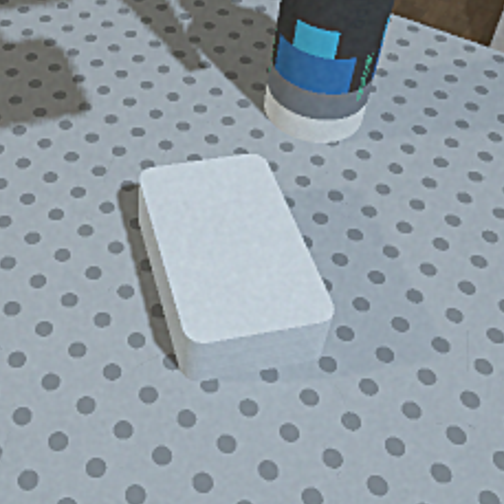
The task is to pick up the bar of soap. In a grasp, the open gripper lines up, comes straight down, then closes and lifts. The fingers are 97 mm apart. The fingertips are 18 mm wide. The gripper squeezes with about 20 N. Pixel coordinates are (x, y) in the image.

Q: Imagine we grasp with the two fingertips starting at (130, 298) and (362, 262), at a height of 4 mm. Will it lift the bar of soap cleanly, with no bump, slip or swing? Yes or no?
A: Yes
